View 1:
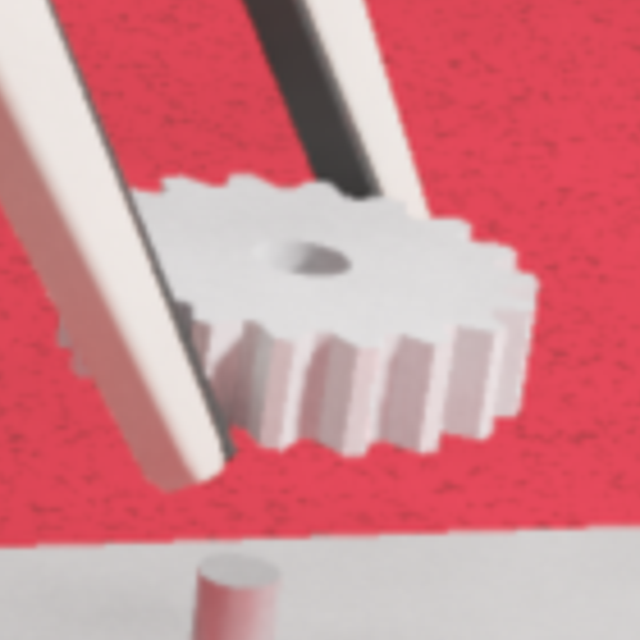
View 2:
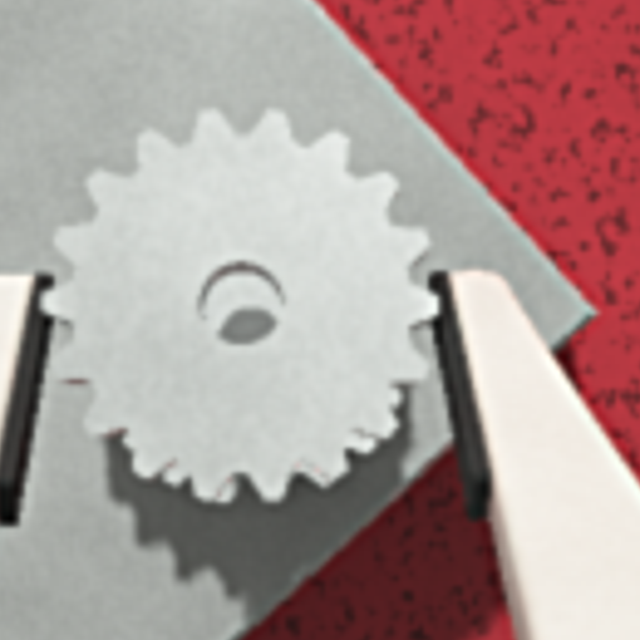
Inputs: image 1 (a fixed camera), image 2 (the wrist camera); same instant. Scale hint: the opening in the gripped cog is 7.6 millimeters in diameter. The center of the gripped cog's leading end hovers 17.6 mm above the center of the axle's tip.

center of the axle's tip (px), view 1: (239, 570)
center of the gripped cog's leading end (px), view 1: (288, 363)
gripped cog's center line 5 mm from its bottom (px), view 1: (297, 302)
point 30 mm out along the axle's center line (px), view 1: (277, 209)
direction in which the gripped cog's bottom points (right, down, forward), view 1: [-0.12, 0.92, 0.36]
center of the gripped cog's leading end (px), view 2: (242, 311)
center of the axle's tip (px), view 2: (251, 338)
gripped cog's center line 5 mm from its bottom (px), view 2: (241, 307)
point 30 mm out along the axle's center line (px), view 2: (252, 324)
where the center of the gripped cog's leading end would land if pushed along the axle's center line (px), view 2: (242, 320)
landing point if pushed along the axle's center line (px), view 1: (265, 572)

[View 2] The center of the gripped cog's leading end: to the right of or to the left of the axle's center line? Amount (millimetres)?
left, 0.9 mm

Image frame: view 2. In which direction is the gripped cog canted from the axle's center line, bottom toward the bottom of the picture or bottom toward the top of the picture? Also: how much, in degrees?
down, 2°

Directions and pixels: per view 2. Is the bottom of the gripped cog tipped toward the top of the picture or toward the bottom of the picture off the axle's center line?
down

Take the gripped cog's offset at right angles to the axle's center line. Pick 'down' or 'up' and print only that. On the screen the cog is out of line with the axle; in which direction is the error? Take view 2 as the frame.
up

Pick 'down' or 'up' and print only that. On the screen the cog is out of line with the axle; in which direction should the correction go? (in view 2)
down
